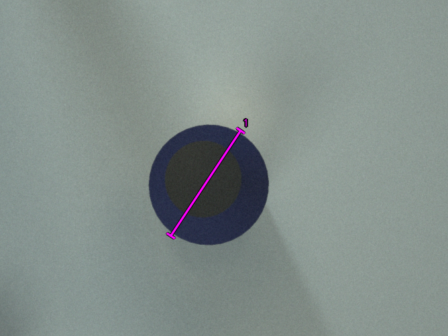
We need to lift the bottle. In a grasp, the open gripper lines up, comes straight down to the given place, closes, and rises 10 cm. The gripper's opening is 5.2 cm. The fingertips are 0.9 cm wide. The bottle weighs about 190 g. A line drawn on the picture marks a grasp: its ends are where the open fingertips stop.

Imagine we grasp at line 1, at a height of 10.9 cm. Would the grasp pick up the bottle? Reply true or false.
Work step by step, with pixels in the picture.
Open fingertips: (170, 235) and (240, 130)
Way in: clear.
The fingers overlap it by 1.7 cm from their tips.
Width at the pads: 2.7 cm
Once gripped, the pads press on it head-on.
Weight: about 190 g
Center of mass: (212, 186), 0.1 cm horizontally from the middle of where it's gripped
The pads can hold that.
Answer: true
